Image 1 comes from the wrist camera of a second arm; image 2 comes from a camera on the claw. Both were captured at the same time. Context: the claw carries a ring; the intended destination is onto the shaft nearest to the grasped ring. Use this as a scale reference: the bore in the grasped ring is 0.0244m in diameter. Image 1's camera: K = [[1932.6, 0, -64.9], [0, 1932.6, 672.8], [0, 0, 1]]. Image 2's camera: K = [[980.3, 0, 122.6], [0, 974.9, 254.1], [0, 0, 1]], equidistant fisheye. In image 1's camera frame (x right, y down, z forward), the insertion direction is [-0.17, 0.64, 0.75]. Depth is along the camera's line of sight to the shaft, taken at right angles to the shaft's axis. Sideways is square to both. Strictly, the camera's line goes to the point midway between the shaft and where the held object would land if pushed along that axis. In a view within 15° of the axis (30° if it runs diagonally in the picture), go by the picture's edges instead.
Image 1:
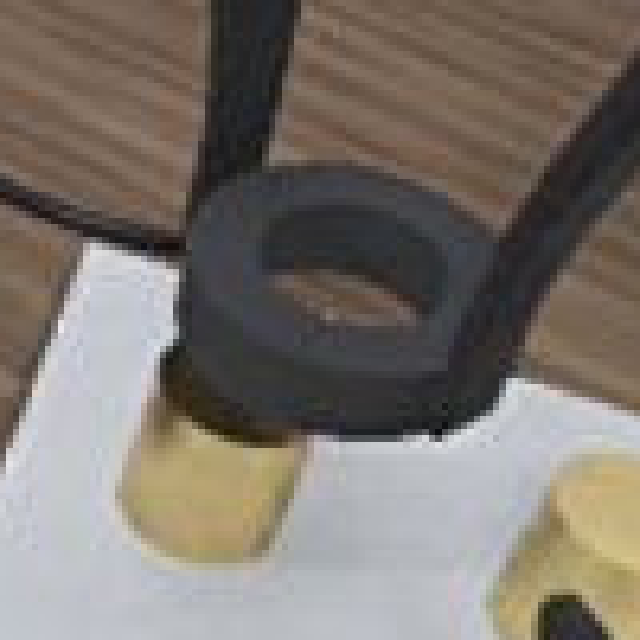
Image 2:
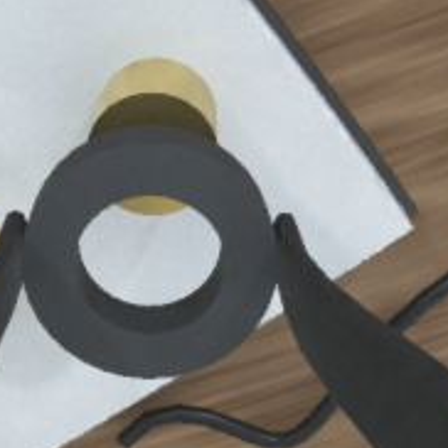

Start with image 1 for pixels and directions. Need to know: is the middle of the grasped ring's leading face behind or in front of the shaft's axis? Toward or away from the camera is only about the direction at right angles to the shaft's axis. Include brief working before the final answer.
Image 1: leading end at (333, 331), shaft at (243, 386)
Image 2: leading end at (149, 241), shaft at (152, 155)
Let g be the gap along the axis, d the offset away from image 1's camera, and s the offset to the right in image 1
s ≈ 8.0 mm
In image 1 it looks 10.5 mm out along the axis: 0.79 g + 0.61 d - 0.01 s = 10.5
In image 2 it looks 1.2 mm across the axis (right is positive): 0.63 d - 0.78 s = 1.2
Solving: g = 4.3 mm, d = 11.8 mm
Answer: Behind
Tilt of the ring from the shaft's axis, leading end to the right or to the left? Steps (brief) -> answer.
Leading end at (333, 331)
10 mm back along its center line: (352, 269)
If it were straight, that would be at (359, 269)
The difference has a component of 6.1 px to the left
At about 8.08 px/mm, that's 6.1 / 8.08 = 0.8 mm
Its back end leans asin(0.8 / 10) = 5° that way, so its leading end points to the right
Answer: Right
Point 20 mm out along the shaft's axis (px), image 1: (291, 260)
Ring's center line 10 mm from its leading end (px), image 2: (149, 264)
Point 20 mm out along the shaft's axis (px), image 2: (147, 203)
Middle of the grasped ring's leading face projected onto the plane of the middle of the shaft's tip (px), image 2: (151, 231)
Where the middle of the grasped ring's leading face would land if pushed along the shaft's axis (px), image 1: (322, 355)
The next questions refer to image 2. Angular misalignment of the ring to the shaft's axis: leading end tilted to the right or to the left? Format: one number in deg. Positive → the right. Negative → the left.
-2
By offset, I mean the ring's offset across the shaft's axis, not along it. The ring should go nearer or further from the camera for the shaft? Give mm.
Nearer, 14.2 mm.
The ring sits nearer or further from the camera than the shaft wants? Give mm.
Further, 14.2 mm.
